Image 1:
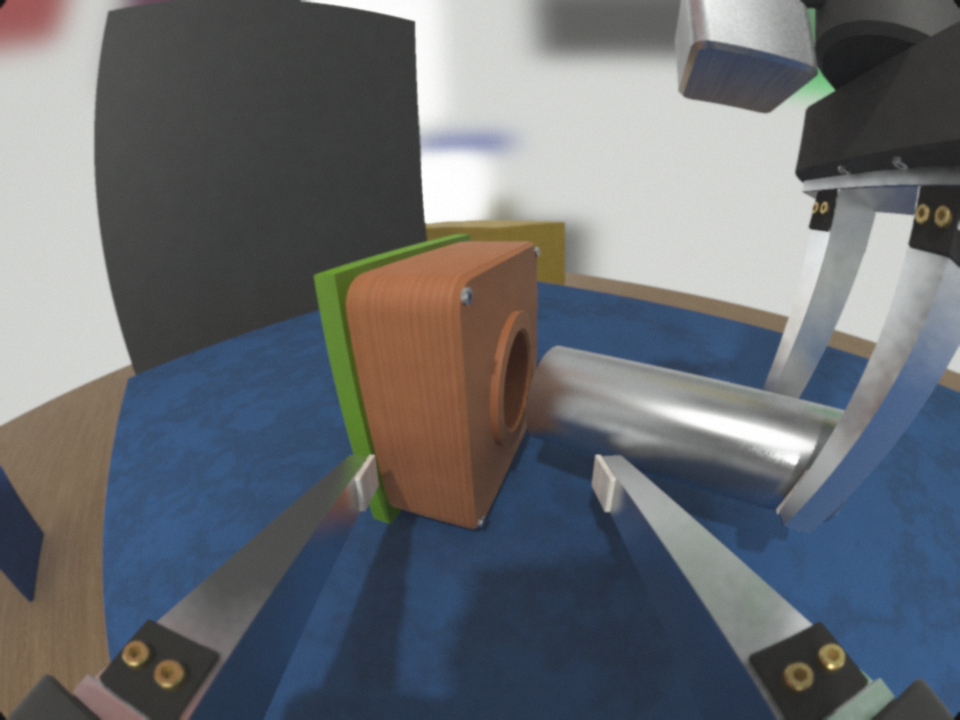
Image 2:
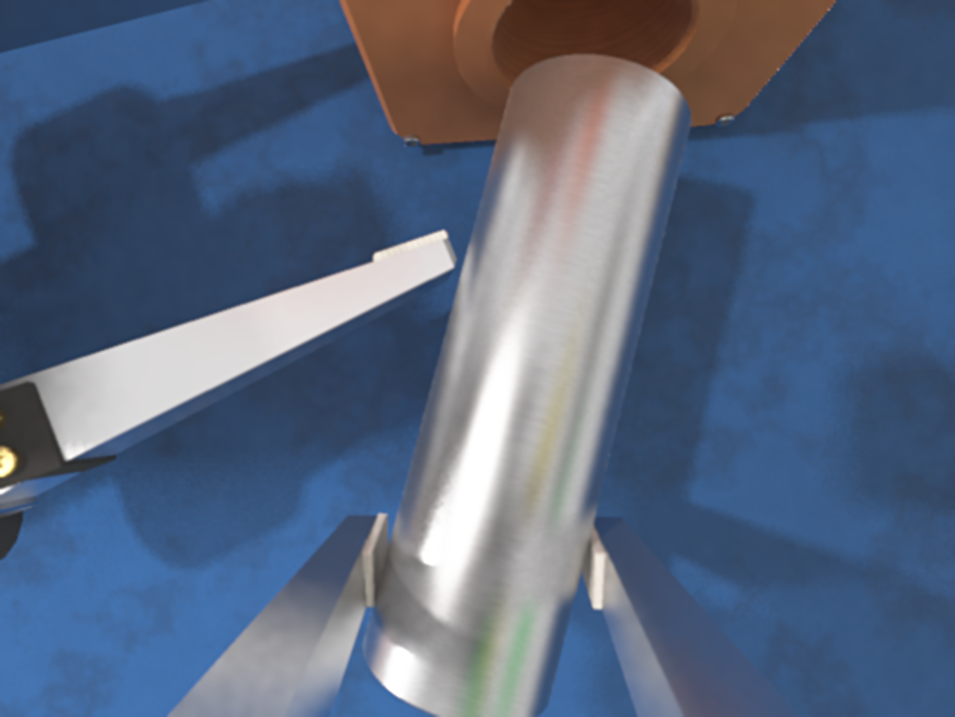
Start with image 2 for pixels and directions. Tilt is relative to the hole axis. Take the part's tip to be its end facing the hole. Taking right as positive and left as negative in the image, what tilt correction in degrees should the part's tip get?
-16.6°
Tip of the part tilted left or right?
Right
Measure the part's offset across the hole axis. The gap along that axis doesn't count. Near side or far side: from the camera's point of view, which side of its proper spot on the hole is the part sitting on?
Far side
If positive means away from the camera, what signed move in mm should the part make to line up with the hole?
-5.5 mm
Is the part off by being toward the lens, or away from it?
Away from the lens, 5.5 mm.
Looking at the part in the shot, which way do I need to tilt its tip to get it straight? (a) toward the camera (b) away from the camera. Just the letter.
a
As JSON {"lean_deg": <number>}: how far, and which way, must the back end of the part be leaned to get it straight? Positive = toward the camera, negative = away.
{"lean_deg": -4.8}
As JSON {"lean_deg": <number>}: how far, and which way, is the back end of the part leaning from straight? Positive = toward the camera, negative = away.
{"lean_deg": 4.8}
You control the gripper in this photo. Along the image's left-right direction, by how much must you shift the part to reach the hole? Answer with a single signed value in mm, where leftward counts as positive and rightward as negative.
+0.7 mm
